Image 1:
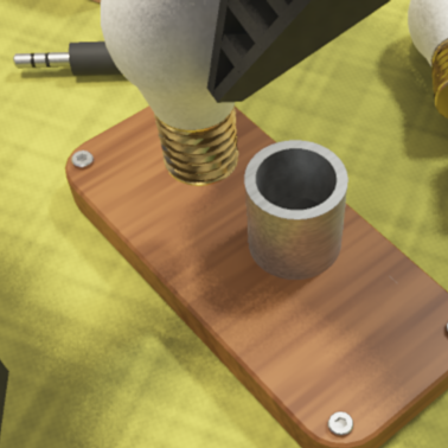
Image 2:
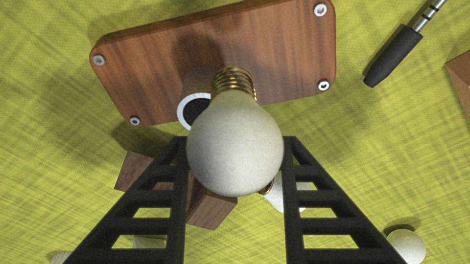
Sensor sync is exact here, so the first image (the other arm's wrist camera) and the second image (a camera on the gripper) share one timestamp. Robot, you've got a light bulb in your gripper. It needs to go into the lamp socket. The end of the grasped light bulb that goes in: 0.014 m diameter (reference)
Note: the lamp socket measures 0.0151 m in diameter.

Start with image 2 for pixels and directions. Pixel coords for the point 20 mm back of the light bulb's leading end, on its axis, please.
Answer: (233, 124)

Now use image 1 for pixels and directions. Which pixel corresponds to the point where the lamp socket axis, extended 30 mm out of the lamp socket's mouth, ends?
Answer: (298, 44)

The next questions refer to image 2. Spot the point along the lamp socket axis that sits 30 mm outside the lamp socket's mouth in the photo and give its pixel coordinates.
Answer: (195, 180)

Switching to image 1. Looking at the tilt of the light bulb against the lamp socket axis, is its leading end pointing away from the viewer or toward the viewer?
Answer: toward

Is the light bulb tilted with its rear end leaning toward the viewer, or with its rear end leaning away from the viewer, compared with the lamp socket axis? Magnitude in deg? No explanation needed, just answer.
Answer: away, 2°

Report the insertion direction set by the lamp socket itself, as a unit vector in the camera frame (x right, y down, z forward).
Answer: [-0.03, 0.50, 0.86]

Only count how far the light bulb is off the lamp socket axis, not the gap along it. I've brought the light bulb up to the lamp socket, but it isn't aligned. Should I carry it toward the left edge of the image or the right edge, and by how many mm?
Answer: The right edge, 17.2 mm

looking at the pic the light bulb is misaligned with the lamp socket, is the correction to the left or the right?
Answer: to the right

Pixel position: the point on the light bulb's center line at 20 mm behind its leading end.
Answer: (189, 71)

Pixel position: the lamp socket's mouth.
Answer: (296, 178)

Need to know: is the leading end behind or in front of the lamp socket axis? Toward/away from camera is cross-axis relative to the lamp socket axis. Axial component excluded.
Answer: behind

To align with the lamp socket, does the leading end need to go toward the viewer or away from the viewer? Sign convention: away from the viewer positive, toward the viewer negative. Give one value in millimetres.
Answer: -3.8

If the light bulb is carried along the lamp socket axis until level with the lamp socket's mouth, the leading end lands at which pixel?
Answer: (202, 166)

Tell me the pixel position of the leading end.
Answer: (201, 160)

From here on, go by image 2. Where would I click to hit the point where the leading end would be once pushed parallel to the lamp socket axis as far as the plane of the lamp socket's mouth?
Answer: (232, 81)

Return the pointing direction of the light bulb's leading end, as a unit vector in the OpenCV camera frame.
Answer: [-0.03, -0.67, 0.74]

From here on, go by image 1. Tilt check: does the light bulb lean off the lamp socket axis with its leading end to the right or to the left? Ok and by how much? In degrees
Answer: right, 1°

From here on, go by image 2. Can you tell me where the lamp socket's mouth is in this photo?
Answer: (203, 114)

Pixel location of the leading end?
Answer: (232, 84)

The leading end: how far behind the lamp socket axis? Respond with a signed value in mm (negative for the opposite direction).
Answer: -15.1
